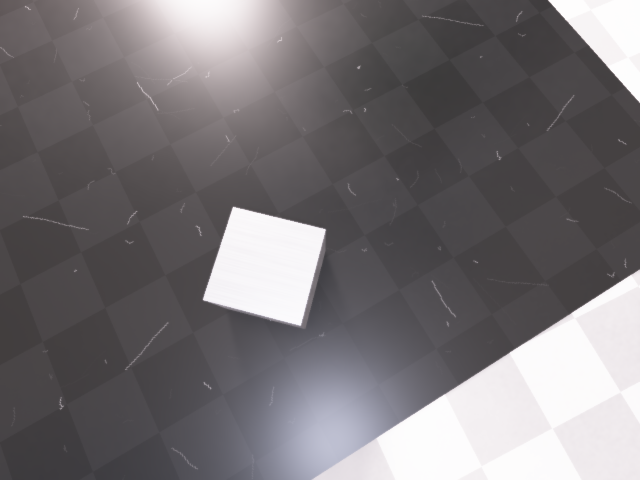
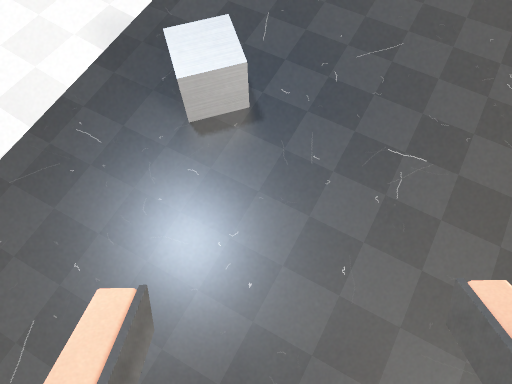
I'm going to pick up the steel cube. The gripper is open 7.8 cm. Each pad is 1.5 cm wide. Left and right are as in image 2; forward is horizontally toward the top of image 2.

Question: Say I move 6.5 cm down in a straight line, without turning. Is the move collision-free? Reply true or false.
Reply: true
